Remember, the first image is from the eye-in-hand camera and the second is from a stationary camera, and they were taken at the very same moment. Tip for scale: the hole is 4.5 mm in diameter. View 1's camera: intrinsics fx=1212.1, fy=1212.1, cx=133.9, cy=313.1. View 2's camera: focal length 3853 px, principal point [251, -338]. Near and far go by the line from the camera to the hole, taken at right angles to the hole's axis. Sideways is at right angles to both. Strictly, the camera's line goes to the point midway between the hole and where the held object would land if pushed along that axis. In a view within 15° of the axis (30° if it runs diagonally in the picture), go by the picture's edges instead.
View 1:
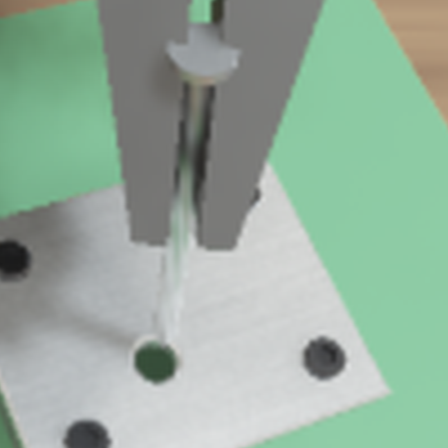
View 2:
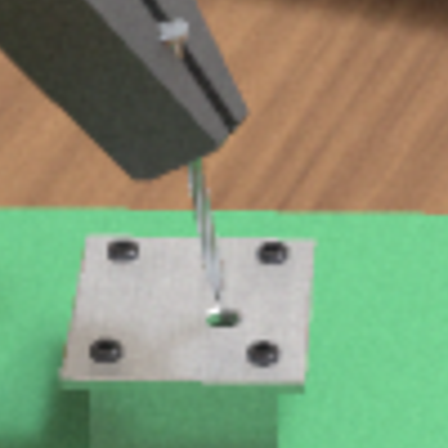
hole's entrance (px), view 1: [156, 359]
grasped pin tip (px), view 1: [162, 347]
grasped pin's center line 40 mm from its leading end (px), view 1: [201, 67]
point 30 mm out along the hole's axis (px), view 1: [236, 206]
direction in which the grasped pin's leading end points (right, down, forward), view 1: [-0.05, 0.51, 0.86]
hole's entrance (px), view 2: [223, 317]
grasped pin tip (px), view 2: [220, 303]
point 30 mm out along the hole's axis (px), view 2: [220, 110]
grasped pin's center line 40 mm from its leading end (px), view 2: [171, 42]
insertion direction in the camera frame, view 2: [0.01, 0.94, 0.35]
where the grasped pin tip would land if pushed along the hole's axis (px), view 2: [220, 315]
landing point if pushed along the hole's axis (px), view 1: [158, 354]
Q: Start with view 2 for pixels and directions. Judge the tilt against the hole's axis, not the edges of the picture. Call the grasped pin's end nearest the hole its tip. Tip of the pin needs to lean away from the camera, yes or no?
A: No
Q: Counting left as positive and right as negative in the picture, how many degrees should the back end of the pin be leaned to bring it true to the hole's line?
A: -8°
